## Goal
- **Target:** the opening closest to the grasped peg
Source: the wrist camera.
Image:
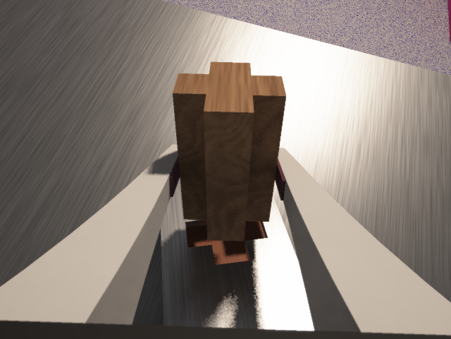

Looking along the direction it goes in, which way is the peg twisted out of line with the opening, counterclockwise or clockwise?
It's twisted 11° clockwise out of line.

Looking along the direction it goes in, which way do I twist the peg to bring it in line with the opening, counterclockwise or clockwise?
Twist it 11° counterclockwise.

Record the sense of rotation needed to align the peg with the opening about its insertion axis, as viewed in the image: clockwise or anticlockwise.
anticlockwise
